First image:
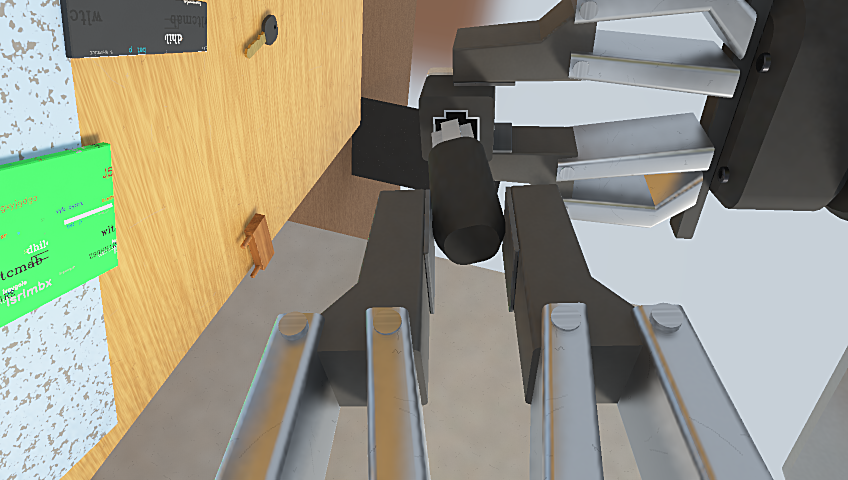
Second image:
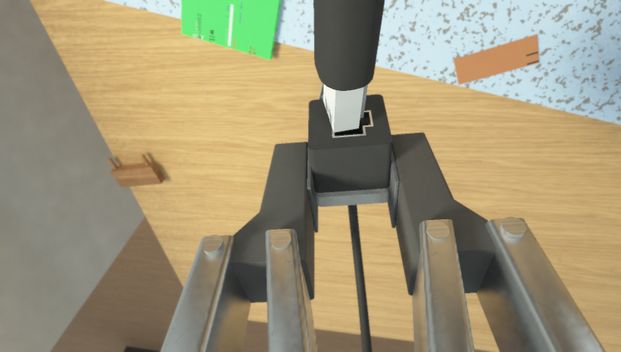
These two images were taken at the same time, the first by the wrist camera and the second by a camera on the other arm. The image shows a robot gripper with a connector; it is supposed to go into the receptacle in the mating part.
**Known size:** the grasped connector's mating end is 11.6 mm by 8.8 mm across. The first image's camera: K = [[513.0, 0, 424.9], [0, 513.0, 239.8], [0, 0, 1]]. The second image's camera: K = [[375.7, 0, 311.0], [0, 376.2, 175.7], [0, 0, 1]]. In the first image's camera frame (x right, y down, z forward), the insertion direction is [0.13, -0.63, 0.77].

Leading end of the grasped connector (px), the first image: (453, 137)
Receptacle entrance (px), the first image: (456, 130)
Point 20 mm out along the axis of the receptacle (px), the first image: (449, 165)
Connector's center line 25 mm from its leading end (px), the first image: (459, 176)
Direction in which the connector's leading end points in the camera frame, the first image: [-0.02, -0.55, 0.83]
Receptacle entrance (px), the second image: (347, 120)
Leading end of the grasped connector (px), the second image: (340, 114)
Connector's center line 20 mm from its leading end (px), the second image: (344, 50)
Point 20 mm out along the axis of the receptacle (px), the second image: (343, 49)
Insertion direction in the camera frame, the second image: [0.11, 0.69, 0.71]
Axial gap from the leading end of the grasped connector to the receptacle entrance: 1.3 mm
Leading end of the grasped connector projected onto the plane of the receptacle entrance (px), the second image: (340, 118)
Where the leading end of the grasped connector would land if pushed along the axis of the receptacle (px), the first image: (453, 135)
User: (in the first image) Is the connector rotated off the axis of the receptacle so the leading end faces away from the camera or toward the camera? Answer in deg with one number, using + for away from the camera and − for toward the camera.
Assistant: 7
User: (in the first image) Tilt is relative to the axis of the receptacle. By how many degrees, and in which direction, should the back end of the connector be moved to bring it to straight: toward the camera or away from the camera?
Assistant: 7°, away from the camera
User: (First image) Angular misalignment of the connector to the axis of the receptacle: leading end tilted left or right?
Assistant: Left
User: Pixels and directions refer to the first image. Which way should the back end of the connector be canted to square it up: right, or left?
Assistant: It should be canted left.
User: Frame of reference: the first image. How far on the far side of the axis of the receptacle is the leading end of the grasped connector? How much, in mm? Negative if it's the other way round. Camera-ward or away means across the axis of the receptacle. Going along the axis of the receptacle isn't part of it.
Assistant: 1.9
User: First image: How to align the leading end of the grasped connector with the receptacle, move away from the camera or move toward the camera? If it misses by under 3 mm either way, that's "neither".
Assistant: neither
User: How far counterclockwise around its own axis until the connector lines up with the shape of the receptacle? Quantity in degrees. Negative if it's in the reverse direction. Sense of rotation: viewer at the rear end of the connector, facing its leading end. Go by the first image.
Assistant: -12
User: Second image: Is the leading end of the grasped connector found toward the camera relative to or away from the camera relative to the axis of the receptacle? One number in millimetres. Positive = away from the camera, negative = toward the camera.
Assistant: 0.8
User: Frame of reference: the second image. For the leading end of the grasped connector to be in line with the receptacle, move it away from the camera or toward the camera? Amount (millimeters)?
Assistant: Toward, 0.8 mm
